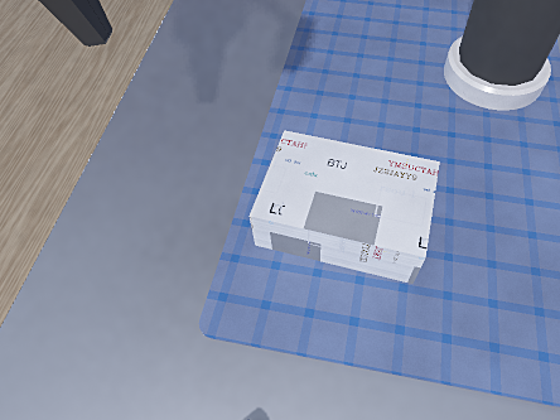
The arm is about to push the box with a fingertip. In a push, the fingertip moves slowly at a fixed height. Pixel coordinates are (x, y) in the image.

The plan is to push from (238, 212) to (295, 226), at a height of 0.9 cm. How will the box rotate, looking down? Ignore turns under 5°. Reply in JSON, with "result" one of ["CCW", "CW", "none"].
{"result": "CCW"}

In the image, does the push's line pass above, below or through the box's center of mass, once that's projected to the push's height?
Below it

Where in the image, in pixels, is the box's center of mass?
(346, 204)
